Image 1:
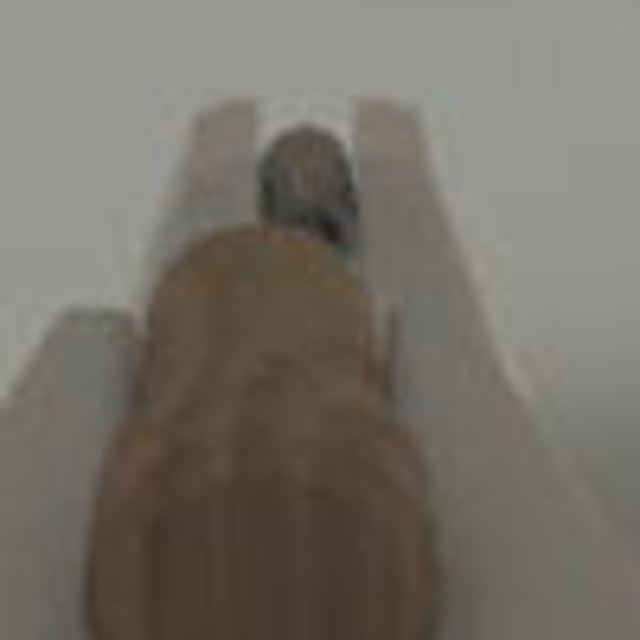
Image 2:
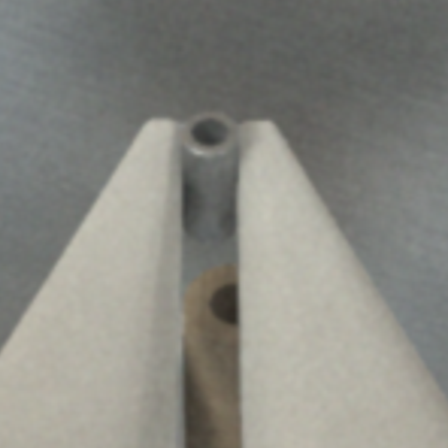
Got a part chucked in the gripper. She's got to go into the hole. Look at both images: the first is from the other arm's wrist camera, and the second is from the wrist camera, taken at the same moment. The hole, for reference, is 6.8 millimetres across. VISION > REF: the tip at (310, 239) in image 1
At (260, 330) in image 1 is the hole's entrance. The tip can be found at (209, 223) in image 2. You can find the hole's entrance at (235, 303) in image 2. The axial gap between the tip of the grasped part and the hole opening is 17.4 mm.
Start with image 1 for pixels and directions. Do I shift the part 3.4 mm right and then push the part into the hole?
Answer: Not yet. That move goes the wrong way. Shift the part 3.4 mm left. Then slide it straight in.
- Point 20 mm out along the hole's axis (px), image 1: (259, 228)
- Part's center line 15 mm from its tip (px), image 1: (305, 174)
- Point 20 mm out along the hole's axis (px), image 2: (238, 210)
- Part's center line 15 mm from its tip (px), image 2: (210, 140)
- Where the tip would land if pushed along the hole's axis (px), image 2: (209, 303)
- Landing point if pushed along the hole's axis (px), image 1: (317, 328)
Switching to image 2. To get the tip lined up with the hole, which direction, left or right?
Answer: Right
